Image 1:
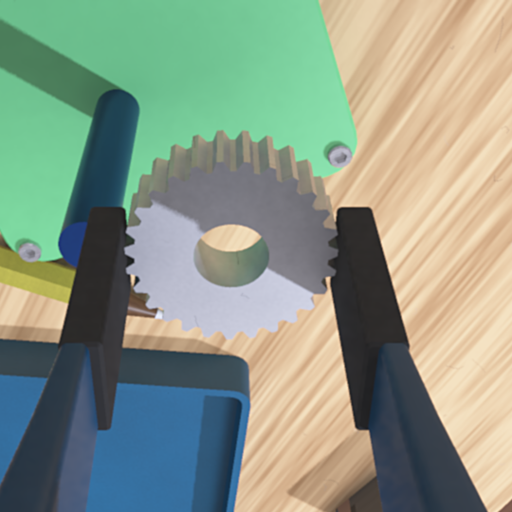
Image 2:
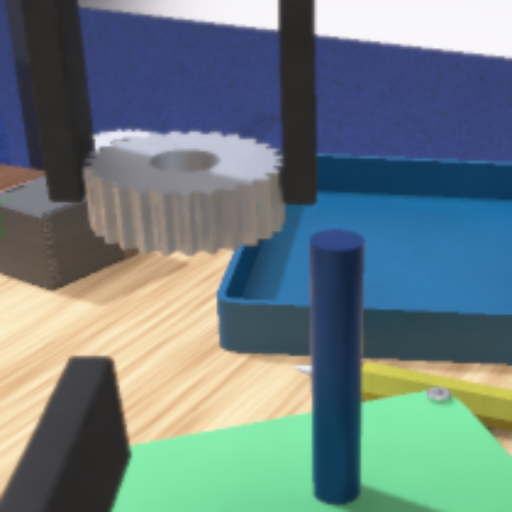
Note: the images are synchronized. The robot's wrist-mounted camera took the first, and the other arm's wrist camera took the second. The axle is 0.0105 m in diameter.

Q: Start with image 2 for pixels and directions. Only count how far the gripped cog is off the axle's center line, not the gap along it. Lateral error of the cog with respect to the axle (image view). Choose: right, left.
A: Left
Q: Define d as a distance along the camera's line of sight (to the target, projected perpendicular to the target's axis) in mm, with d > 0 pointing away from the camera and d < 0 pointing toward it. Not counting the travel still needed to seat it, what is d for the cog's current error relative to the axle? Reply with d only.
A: -8.8
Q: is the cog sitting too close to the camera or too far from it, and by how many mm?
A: too close to the camera, 8.8 mm
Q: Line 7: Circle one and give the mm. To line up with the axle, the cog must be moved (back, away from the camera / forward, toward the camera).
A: Back, away from the camera, 8.8 mm
